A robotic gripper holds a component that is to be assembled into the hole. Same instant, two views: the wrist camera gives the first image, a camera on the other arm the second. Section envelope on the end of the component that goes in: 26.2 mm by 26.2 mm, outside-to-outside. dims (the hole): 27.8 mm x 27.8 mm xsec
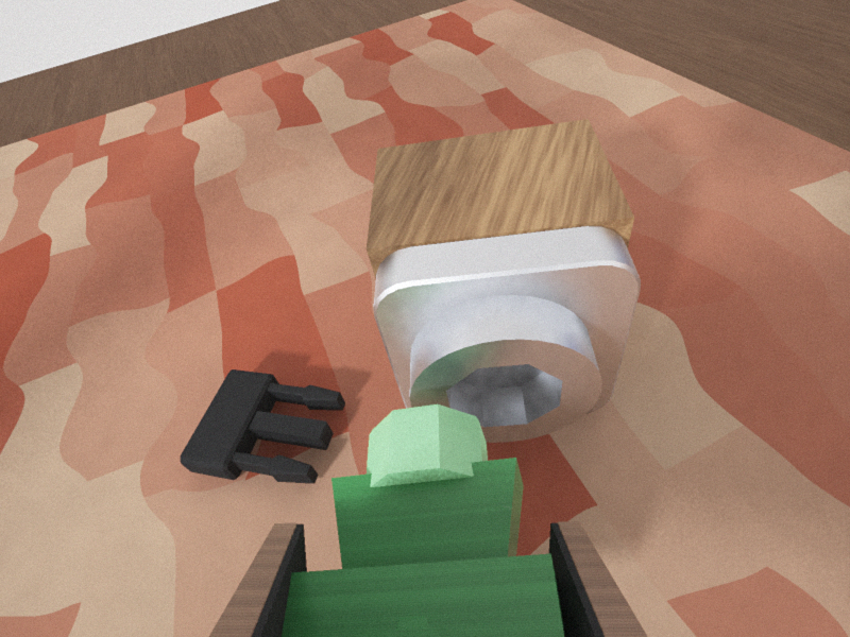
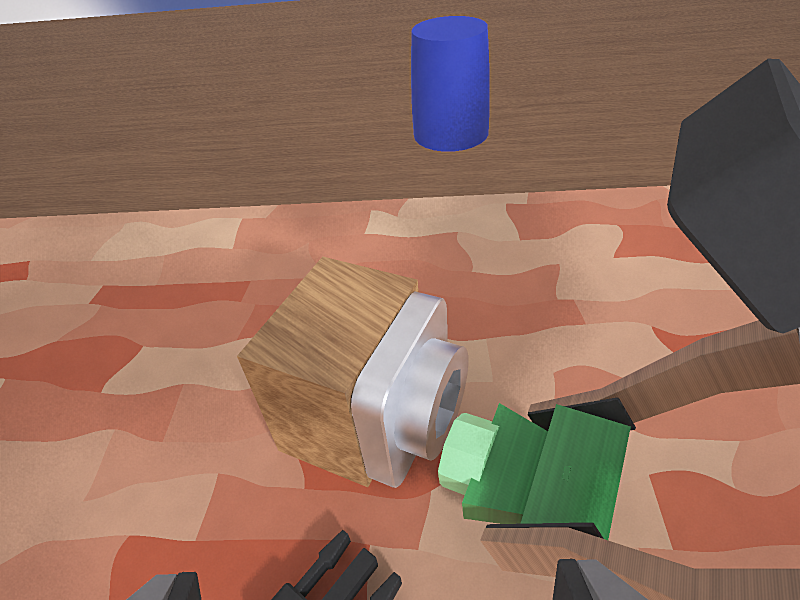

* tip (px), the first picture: [428, 433]
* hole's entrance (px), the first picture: [504, 398]
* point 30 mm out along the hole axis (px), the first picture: [520, 521]
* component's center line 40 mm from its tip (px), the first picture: [430, 626]
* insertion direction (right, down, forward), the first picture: [0.00, -0.75, 0.66]
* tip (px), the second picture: [451, 447]
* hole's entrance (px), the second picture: [448, 403]
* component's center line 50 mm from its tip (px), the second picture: [587, 496]
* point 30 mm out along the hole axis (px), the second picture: [521, 426]
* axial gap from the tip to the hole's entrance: 8 mm
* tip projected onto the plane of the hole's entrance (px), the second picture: [430, 440]
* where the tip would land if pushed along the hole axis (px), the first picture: [428, 403]
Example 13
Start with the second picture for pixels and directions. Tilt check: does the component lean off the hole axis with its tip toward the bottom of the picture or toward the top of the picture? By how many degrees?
0 deg
